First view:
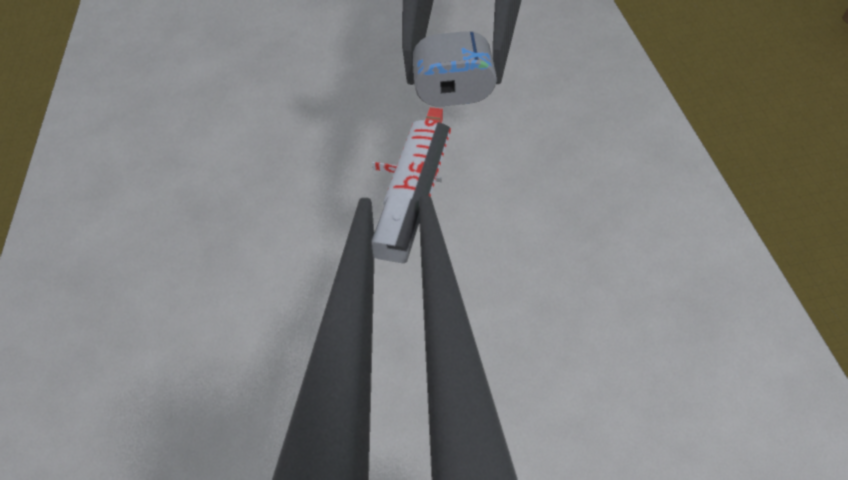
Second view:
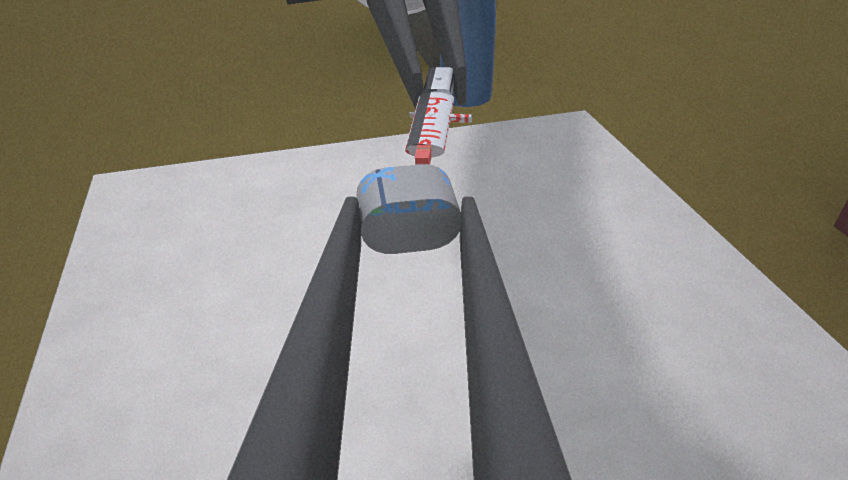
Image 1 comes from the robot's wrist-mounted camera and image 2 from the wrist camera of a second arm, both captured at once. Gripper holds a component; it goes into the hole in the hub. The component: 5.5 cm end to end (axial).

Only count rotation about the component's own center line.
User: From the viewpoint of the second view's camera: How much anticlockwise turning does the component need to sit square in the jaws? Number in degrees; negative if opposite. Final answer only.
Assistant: 2
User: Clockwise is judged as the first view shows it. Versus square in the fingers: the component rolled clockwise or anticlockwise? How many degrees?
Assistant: Anticlockwise, 2°
